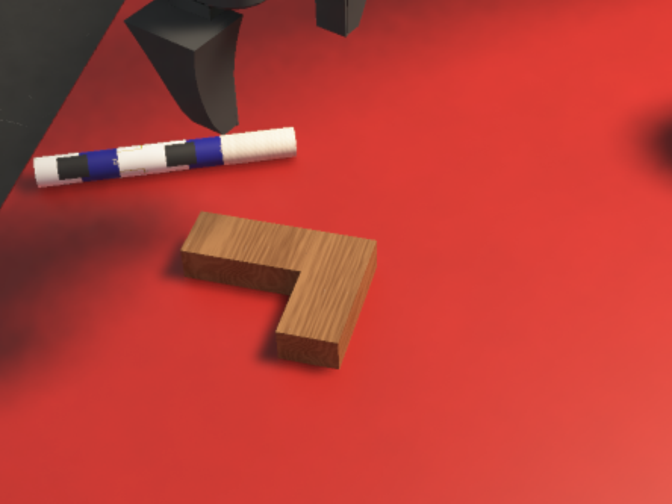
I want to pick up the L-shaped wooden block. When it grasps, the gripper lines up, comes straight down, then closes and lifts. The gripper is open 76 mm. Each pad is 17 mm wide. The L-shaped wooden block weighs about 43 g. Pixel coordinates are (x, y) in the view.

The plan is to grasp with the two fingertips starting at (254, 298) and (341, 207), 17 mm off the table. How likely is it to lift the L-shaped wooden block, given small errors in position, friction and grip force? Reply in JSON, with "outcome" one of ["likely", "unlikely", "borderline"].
{"outcome": "borderline"}
